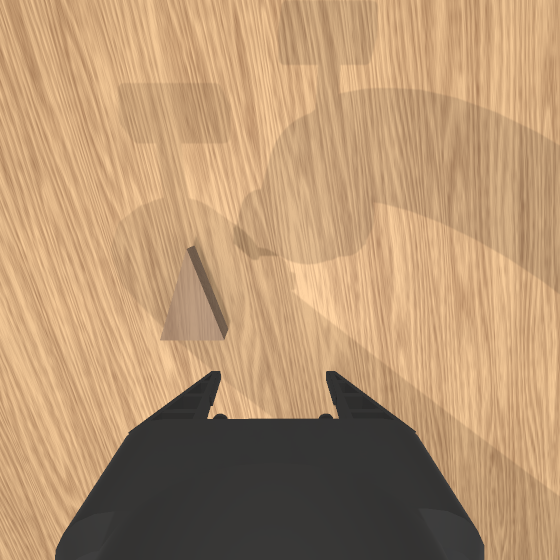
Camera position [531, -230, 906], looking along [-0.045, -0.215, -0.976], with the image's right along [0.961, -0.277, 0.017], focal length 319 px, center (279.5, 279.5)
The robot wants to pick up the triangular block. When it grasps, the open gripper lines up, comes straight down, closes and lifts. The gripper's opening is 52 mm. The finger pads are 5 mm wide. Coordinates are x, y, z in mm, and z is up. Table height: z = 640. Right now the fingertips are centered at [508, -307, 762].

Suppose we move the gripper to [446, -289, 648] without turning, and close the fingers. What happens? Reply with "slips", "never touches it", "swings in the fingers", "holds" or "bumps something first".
holds

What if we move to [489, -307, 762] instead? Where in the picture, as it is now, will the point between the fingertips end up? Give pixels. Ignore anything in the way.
[237, 385]

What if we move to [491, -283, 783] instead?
[219, 361]
